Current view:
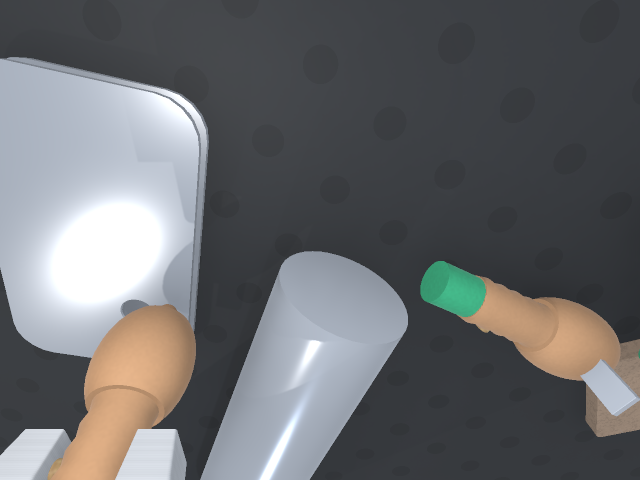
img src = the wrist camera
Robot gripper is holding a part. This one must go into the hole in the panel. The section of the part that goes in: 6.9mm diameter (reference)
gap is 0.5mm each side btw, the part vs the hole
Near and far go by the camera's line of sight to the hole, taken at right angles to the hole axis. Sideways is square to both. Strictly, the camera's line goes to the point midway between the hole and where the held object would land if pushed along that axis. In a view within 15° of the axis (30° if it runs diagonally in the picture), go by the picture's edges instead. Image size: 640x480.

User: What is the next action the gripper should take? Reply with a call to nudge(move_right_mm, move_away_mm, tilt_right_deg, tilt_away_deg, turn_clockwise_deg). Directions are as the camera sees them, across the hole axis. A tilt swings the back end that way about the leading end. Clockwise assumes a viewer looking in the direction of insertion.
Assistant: nudge(-6.0, 7.1, -4, -1, 0)
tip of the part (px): [168, 310]
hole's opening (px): [137, 312]
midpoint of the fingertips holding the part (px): [108, 447]
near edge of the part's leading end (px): [171, 305]
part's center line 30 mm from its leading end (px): [117, 428]
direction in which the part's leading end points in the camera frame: [-0.05, -0.52, 0.85]
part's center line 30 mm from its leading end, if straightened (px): [106, 423]
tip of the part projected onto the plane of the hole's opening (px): [171, 305]
